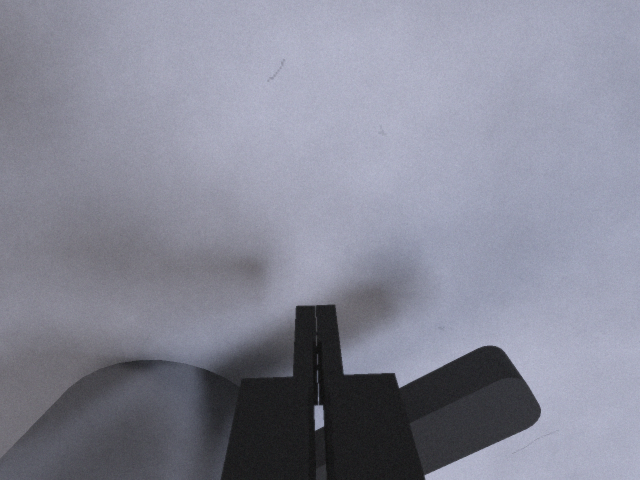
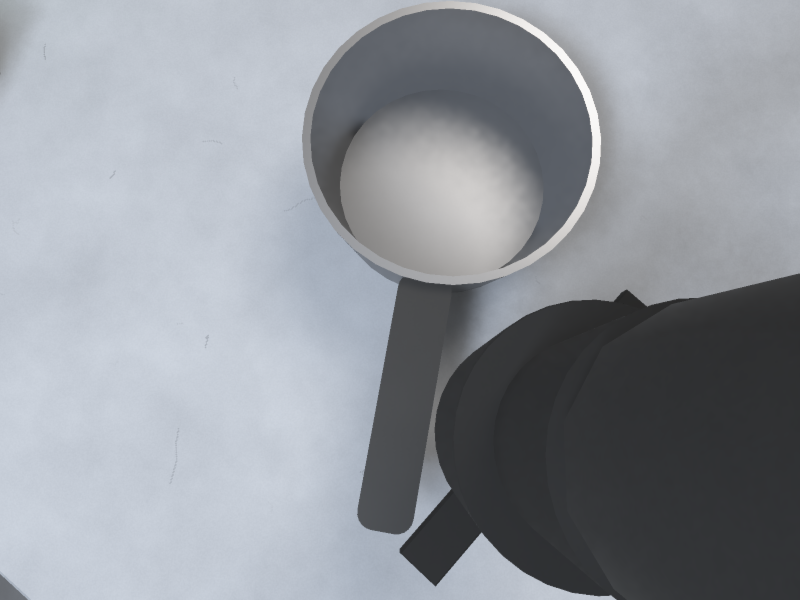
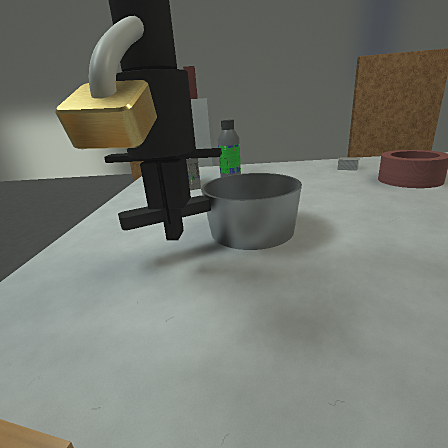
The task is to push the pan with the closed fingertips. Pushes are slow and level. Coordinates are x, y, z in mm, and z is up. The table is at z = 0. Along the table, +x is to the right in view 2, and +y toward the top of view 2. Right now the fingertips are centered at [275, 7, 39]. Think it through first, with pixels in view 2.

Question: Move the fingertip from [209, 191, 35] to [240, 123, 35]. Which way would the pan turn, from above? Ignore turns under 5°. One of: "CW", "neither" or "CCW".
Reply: Center of mass: [442, 182]
Path: [344, 29] to [409, 166]
Looking along the push, its line passes 13 mm right of the center of mass.
Pushing on the right turns it counterclockwise.
Answer: CCW
